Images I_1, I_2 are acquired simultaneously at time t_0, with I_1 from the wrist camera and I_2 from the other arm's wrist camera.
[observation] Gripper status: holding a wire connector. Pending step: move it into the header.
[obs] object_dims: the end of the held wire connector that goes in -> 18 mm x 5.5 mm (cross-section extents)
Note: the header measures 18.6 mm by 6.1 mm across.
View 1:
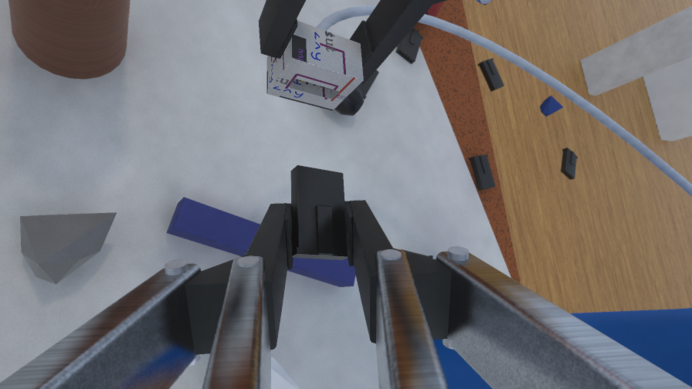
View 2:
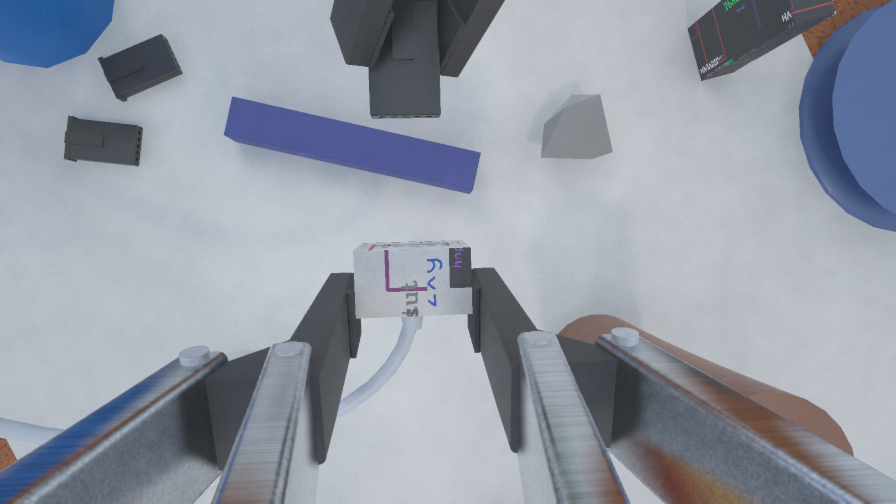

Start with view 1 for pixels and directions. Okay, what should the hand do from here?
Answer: It's lined up and straight, so slide it straight in.
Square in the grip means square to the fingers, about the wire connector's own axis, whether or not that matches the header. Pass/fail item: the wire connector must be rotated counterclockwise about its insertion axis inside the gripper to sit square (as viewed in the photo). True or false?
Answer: True
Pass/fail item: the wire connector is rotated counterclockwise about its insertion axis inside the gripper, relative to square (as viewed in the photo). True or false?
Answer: False
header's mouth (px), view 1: (314, 89)
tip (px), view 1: (317, 171)
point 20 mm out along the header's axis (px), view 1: (316, 137)
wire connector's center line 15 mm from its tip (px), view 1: (318, 212)
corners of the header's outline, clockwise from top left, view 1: (295, 78), (340, 91), (332, 99), (288, 87)
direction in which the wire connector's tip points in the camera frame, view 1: [-0.06, -0.94, 0.33]
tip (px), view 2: (405, 116)
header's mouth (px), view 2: (409, 244)
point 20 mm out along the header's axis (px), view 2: (407, 168)
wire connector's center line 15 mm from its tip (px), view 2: (403, 57)
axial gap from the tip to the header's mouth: 33.2 mm
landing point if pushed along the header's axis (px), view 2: (410, 244)
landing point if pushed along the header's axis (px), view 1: (314, 89)
